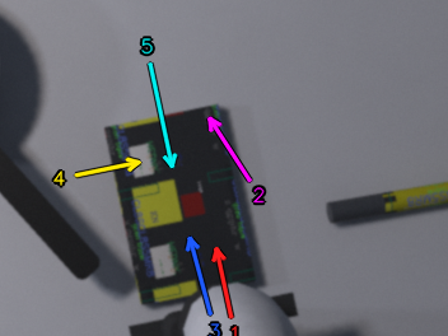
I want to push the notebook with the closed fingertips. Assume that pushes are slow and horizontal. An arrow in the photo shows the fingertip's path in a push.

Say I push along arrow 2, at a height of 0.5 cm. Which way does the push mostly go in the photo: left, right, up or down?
up

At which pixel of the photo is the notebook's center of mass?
(179, 204)

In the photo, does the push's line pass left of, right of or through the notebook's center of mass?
Right of it

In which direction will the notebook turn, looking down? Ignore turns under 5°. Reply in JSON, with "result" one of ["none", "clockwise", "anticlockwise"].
{"result": "anticlockwise"}
